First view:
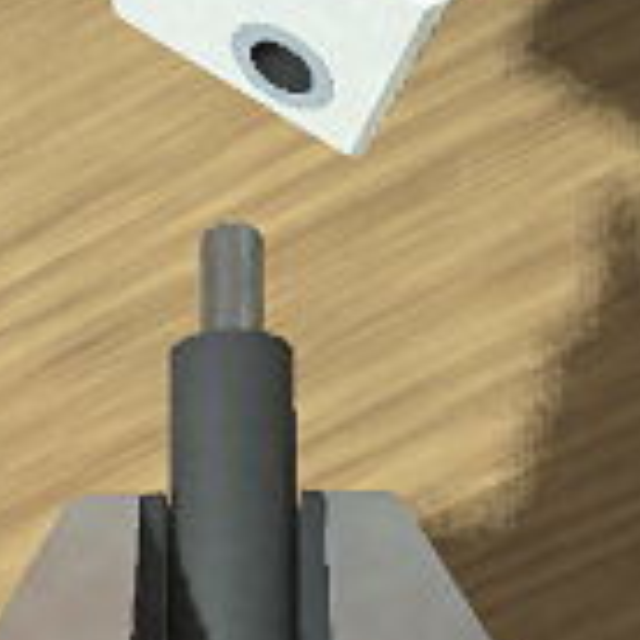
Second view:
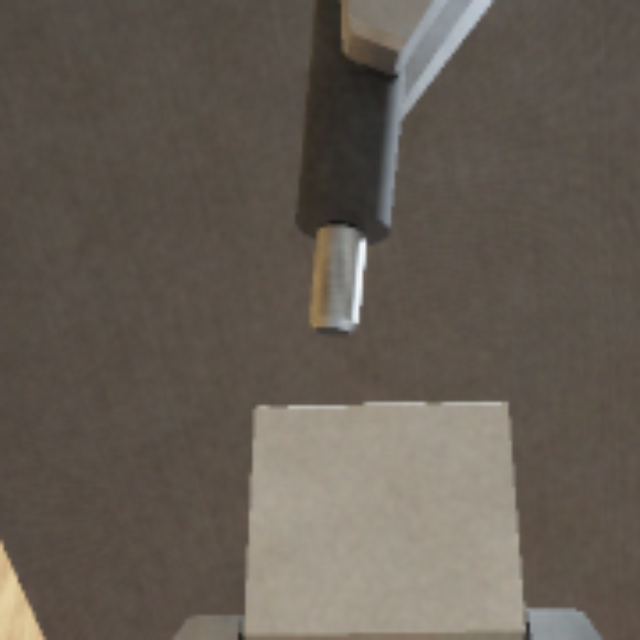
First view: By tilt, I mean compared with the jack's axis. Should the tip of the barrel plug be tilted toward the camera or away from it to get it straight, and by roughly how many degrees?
Toward the camera, 10°
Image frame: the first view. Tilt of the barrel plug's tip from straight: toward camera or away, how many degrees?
Away, 10°
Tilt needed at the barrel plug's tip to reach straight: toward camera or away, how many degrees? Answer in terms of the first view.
Toward, 10°
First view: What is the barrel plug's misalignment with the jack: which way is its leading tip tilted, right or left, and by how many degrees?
Left, 28 degrees
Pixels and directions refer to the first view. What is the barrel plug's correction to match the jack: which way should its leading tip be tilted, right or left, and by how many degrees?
Right, 28 degrees
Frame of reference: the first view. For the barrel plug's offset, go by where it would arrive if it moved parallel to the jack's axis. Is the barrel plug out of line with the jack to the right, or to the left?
right
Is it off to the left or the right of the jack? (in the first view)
right
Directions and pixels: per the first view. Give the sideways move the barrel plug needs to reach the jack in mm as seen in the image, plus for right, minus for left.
-3 mm
